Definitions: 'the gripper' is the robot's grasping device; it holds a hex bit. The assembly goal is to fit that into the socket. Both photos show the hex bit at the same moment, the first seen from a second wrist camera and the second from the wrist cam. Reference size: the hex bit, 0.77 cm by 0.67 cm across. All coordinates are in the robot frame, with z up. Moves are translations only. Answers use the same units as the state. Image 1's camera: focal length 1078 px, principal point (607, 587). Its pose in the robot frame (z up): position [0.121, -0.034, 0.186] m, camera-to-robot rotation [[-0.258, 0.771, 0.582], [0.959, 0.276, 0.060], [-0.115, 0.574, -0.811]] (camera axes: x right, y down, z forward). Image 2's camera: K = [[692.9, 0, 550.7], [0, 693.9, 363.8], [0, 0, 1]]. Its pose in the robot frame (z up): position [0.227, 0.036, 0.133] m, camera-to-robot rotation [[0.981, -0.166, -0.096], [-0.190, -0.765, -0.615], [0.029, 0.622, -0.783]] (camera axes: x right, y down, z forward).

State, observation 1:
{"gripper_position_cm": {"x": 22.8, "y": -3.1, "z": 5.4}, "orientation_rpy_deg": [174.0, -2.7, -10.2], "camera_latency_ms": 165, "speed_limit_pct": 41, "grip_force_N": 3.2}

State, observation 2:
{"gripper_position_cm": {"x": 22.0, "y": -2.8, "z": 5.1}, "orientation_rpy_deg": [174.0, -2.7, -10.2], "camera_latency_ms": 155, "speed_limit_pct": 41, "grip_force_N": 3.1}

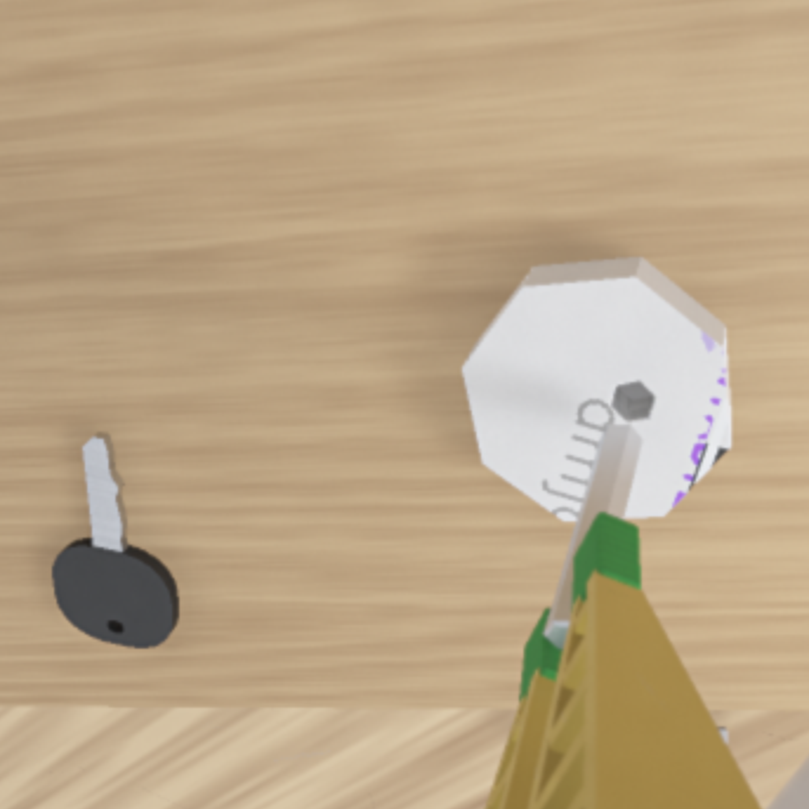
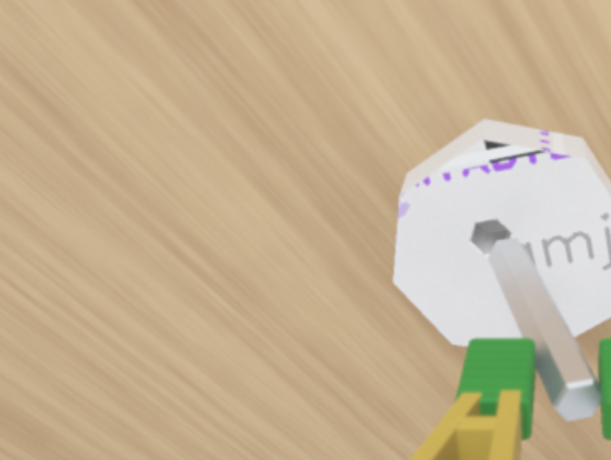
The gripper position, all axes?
{"x": 22.0, "y": -2.8, "z": 5.1}
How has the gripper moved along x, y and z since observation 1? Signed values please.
{"x": -0.8, "y": 0.3, "z": -0.3}
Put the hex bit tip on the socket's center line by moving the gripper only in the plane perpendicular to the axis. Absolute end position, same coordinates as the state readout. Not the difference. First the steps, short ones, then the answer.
Now at {"x": 22.0, "y": -2.8, "z": 5.1}
Move by {"x": -0.3, "y": 0.0, "z": 0.0}
x: 22.0 - 0.3 = 21.7
y: -2.8 + 0.0 = -2.8
z: 5.1 + 0.0 = 5.1
Answer: {"x": 21.7, "y": -2.8, "z": 5.1}
